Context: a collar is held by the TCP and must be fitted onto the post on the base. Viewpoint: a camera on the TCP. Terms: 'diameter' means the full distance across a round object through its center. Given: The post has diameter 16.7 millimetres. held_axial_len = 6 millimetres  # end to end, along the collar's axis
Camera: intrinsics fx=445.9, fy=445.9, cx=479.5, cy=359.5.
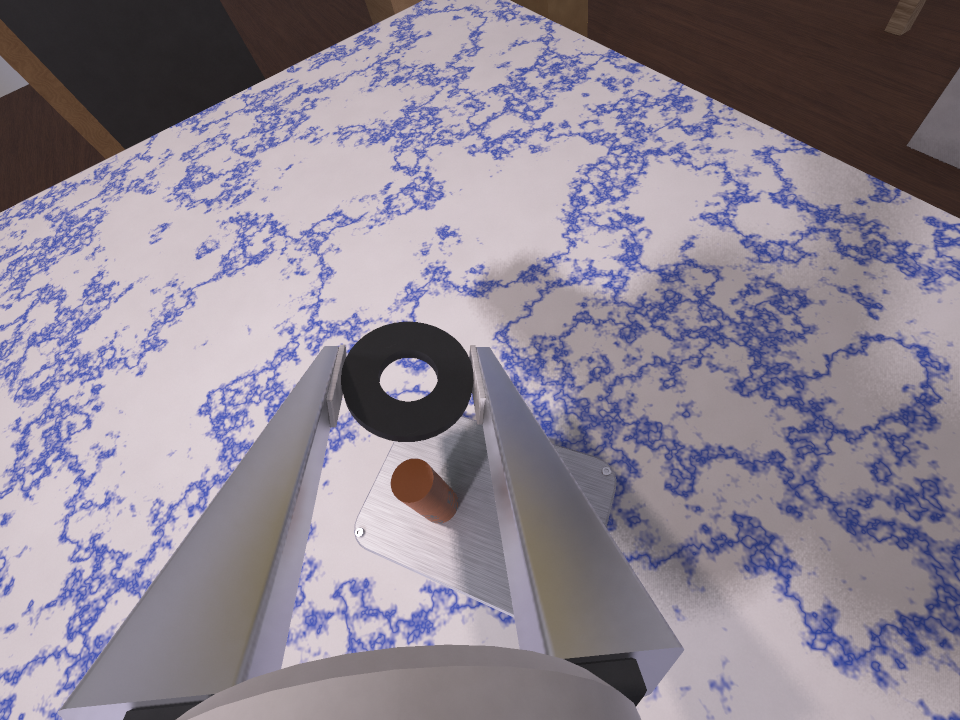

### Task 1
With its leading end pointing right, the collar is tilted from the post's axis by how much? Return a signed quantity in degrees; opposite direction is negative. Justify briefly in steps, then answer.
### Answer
Leading end at [408, 382]
10 mm back along its center line: [408, 369]
If it were straight, that would be at [399, 369]
The difference has a component of 8.3 px right
At about 2.67 px/mm, that's 8.3 / 2.67 = 3.1 mm
Its rear end leans asin(3.1 / 10) = 18° that way, so its leading end points left
=> -18
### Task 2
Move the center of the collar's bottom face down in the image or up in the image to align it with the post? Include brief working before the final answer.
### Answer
Leading end at [408, 382], post at [411, 480]
Gap along the axis ≈ 16.9 mm
Pushed straight on, it lands at [422, 401]
Its miss has a component of 78.7 px up in the image
Scale that way ≈ 2.43 px/mm
Offset = 78.7 / 2.43 = 32.4 mm
=> Down
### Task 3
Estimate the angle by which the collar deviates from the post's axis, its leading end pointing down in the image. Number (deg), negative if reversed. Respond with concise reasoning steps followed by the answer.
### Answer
Leading end at [408, 382]
10 mm back along its center line: [408, 369]
If it were straight, that would be at [399, 369]
The difference has a component of 0.3 px up in the image
At about 2.44 px/mm, that's 0.3 / 2.44 = 0.1 mm
Its rear end leans asin(0.1 / 10) = 1° that way, so its leading end points down in the image
=> 1
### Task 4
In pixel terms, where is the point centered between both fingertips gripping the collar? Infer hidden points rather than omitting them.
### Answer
[409, 356]
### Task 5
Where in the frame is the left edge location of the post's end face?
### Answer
[390, 481]
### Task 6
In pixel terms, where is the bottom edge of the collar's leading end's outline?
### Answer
[403, 442]
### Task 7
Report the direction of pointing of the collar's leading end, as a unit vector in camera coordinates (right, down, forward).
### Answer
[-0.12, 0.52, 0.85]
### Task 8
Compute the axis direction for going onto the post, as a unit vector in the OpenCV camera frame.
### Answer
[0.19, 0.50, 0.84]
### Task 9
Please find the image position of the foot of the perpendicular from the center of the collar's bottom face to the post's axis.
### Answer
[396, 466]
